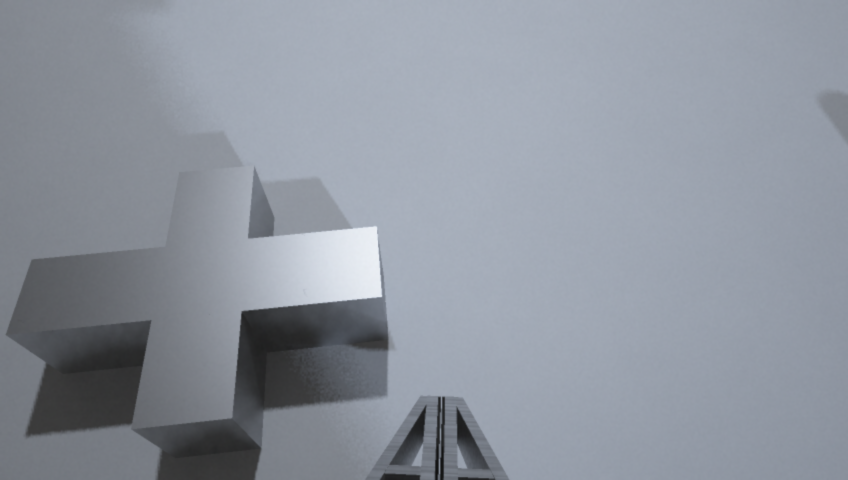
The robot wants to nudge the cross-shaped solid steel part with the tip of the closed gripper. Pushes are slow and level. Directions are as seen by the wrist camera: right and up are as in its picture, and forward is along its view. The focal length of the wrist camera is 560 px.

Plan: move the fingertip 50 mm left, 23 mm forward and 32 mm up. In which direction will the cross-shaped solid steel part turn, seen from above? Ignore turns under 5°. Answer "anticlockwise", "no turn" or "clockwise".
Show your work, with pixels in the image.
The push goes from (441, 412) to (254, 268).
In the image, it goes mostly left.
The center of mass is at (217, 301). Projected to the push's height, it's at (208, 286).
The push's line passes above the center of mass.
Pushing left, above the center of mass, turns it counterclockwise.
Answer: anticlockwise

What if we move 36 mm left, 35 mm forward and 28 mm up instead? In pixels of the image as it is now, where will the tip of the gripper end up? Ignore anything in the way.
(314, 279)
